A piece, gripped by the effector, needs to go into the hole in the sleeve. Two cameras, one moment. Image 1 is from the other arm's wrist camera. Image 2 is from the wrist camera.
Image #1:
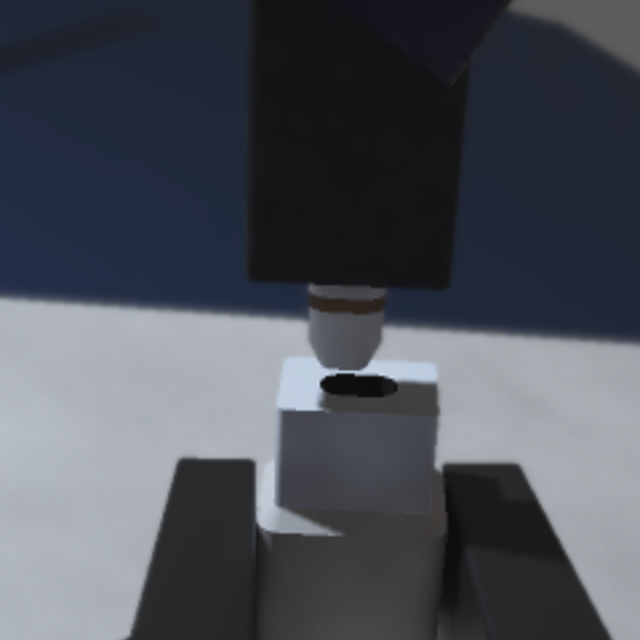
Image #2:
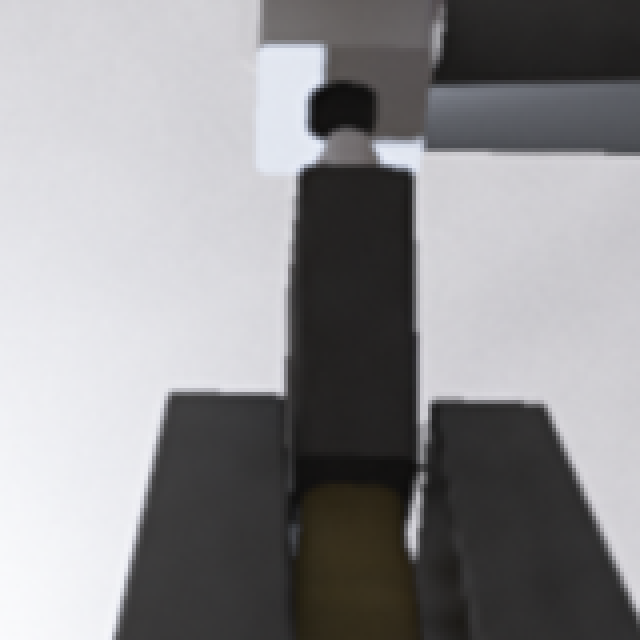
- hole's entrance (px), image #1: (358, 385)
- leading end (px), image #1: (343, 363)
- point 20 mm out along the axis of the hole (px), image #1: (373, 143)
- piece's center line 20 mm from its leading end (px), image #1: (356, 117)
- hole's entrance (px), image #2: (341, 112)
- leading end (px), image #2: (347, 149)
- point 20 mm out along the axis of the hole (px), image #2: (341, 353)
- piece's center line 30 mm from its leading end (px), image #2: (348, 525)
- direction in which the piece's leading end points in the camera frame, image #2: [0.04, -0.88, 0.47]
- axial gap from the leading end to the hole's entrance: 2 mm
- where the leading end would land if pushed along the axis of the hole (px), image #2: (347, 126)
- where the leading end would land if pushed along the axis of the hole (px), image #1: (342, 386)
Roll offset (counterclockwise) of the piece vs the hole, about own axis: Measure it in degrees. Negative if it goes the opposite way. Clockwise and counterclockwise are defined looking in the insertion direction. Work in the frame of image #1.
-2
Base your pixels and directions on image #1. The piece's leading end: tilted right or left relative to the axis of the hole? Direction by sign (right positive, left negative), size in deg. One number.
0
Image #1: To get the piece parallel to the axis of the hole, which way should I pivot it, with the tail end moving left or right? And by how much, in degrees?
0°
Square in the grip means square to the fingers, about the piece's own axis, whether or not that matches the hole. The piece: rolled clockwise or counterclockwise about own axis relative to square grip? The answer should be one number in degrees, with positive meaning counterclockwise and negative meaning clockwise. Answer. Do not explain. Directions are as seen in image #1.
0
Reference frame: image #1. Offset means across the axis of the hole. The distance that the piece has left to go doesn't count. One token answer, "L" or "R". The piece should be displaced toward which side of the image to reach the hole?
R
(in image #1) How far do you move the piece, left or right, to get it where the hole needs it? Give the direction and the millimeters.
1 mm right
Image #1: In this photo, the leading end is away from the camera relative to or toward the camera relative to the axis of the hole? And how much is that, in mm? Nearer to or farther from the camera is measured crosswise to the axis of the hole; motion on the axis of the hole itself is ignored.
0 mm
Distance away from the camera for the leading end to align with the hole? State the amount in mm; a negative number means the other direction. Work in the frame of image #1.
0
